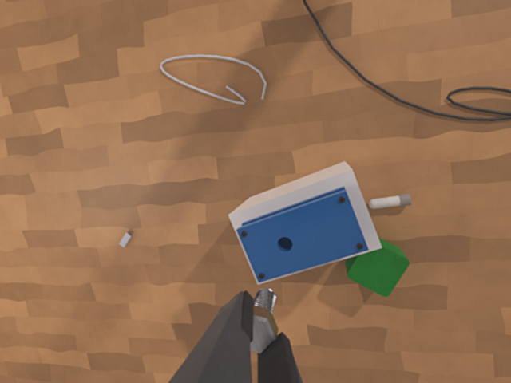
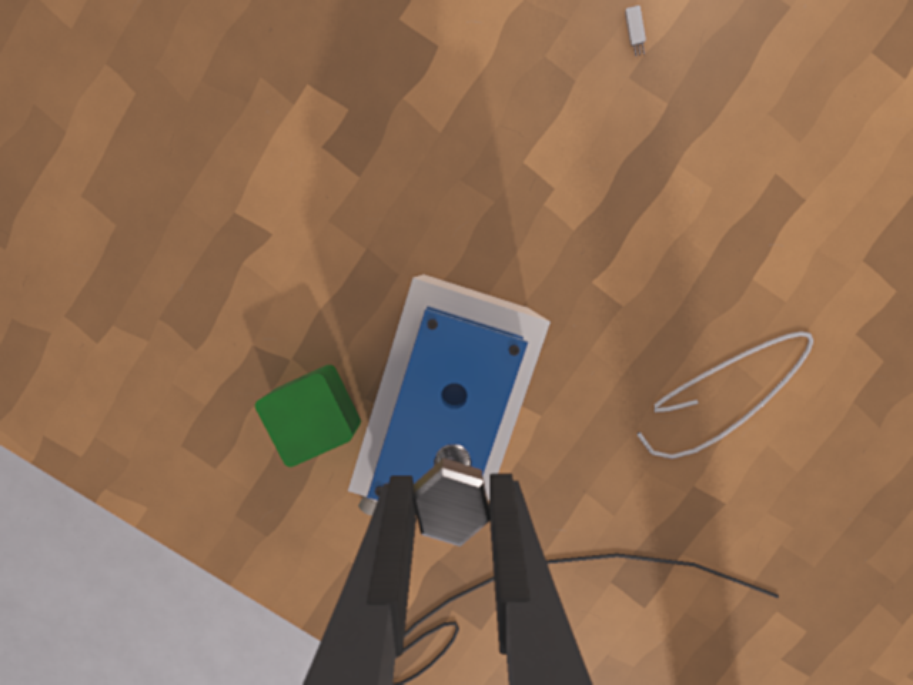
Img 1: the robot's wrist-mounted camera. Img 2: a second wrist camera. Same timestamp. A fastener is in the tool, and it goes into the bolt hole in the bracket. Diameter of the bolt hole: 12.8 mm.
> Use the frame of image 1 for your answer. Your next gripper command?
It's lined up and straight, so push it straight in.
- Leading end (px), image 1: (266, 297)
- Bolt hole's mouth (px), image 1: (284, 244)
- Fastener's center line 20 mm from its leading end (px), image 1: (258, 317)
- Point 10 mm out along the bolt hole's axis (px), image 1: (283, 248)
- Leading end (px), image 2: (452, 461)
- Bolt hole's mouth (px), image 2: (454, 396)
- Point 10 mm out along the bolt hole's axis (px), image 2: (454, 401)
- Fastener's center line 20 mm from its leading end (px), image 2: (452, 487)
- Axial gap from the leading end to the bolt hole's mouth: 88 mm
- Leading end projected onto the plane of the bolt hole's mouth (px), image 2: (454, 395)
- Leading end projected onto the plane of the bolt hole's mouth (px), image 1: (284, 244)
